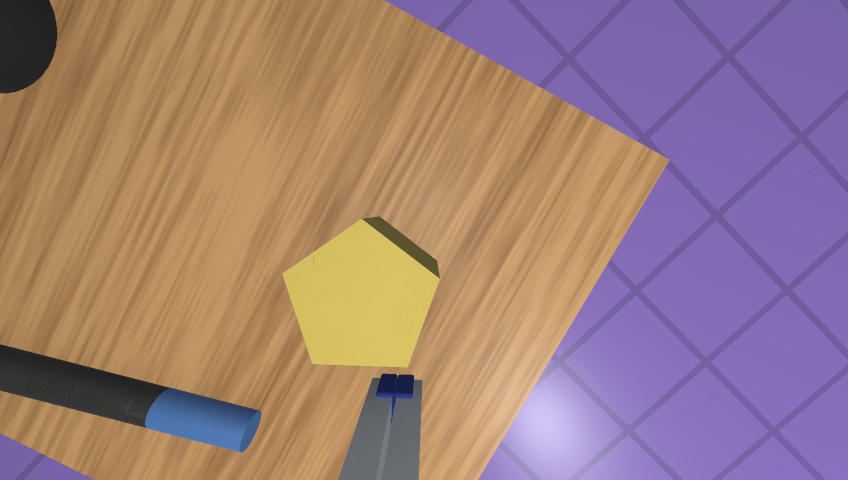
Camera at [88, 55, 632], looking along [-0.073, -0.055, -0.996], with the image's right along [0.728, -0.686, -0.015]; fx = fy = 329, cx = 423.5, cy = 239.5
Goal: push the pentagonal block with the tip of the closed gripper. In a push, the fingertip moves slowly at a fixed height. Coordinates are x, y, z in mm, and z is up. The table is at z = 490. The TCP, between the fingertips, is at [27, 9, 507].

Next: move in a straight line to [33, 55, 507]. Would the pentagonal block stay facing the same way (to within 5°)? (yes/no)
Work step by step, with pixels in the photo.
The push goes from [397, 398] to [327, 307].
In the photo, it goes mostly up.
The center of mass is at [370, 287].
The push's line passes left of the center of mass.
Pushing up, left of the center of mass, turns it clockwise.
Answer: no

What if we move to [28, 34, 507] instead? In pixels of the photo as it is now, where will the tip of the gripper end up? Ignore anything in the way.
[356, 353]

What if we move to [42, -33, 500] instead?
[491, 435]
